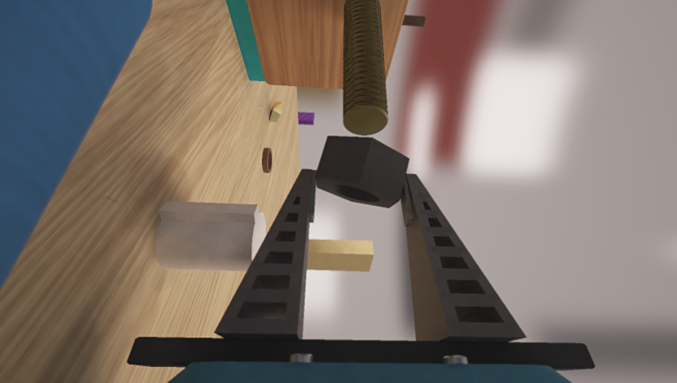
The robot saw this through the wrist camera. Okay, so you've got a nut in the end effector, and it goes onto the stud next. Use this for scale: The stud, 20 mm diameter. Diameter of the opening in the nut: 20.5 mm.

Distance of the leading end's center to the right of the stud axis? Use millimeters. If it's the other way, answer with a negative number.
0

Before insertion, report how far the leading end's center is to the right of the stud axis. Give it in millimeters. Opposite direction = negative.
0

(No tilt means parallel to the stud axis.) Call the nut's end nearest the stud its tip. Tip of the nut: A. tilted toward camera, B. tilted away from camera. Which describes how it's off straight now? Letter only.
A

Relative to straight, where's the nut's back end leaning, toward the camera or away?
It's leaning away from the camera.
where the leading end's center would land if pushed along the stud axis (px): (364, 125)
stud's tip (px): (365, 122)
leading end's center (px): (365, 154)
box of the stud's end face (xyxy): [344, 108, 387, 135]

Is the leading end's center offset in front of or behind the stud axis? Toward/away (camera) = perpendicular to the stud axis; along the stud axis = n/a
behind
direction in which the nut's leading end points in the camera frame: [0.27, -0.94, 0.20]
